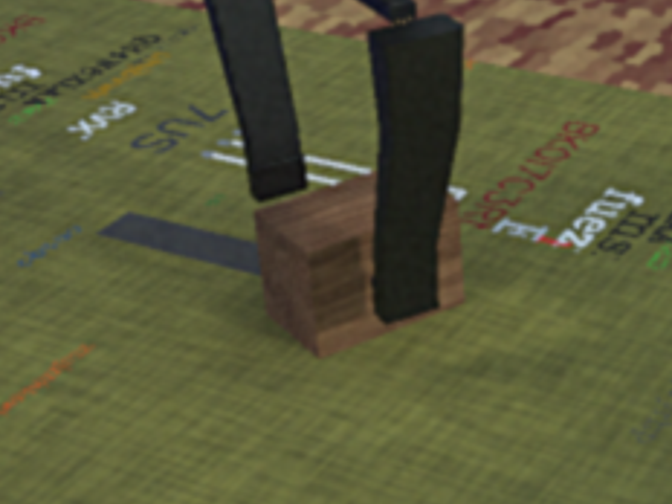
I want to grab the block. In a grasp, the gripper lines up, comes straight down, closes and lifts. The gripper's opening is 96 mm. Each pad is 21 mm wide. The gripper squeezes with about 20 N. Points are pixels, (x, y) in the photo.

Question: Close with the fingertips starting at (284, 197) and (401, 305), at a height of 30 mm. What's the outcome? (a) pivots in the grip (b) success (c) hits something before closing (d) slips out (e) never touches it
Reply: b
